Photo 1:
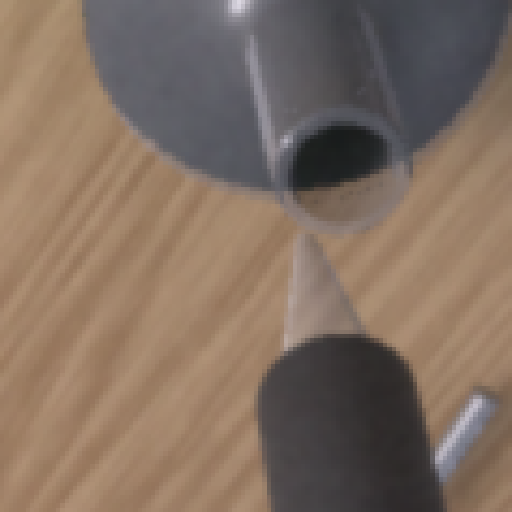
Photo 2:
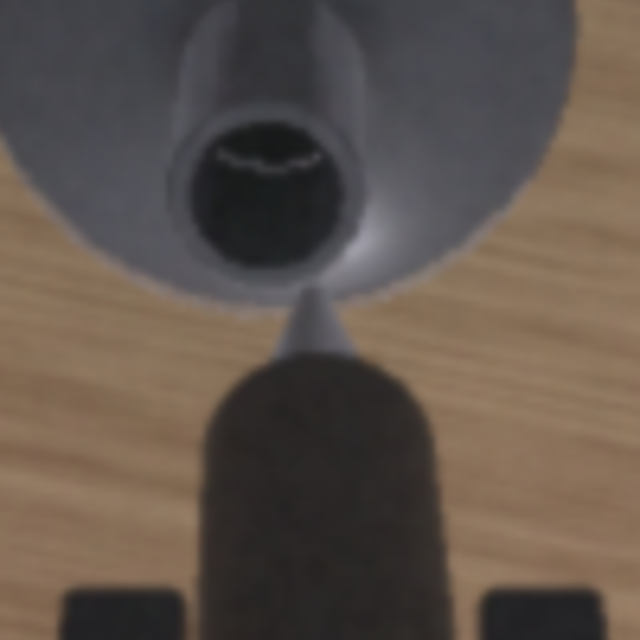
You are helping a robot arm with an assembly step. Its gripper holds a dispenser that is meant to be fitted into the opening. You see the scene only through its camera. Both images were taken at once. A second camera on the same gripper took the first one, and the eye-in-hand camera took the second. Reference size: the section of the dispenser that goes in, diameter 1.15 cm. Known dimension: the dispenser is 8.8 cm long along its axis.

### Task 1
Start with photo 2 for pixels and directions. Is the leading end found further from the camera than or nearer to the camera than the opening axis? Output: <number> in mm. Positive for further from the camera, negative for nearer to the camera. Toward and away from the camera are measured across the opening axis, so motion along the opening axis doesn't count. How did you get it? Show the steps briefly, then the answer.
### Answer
Photo 2: leading end at (312, 299), opening at (266, 196)
Photo 1: leading end at (306, 241), opening at (343, 174)
Let g be the gap along the axis, d the offset away from photo 2's camera, and s the offset to the right in photo 2
s ≈ 3.8 mm
In photo 2 it looks 7.4 mm out along the axis: 0.34 g + 0.94 d - 0.02 s = 7.4
In photo 1 it looks 5.7 mm out along the axis: 0.49 g - 0.54 d + 0.68 s = 5.7
Solving: g = 10.8 mm, d = 4.0 mm
Answer: 4.0
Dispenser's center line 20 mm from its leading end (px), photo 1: (326, 348)
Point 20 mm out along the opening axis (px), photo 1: (367, 270)
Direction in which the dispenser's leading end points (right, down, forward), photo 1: [-0.14, -0.68, 0.72]
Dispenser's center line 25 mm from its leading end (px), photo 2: (317, 435)
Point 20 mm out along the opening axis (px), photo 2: (261, 292)
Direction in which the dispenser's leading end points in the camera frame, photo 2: [-0.02, -0.50, 0.87]
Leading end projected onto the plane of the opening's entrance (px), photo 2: (313, 248)
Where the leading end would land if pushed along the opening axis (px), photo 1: (295, 190)
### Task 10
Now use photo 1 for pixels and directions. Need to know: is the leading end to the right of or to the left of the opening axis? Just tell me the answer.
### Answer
Left
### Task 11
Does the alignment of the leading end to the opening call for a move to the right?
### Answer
Yes
